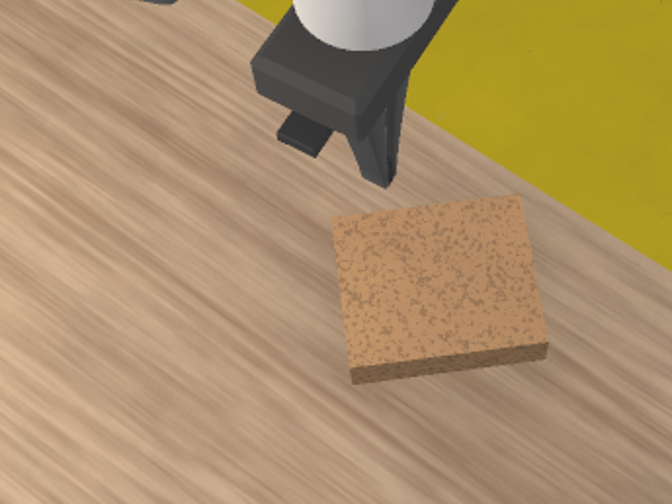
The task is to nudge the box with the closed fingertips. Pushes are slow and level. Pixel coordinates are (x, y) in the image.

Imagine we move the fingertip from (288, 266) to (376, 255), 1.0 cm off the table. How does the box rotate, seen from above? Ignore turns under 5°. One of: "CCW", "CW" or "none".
CW
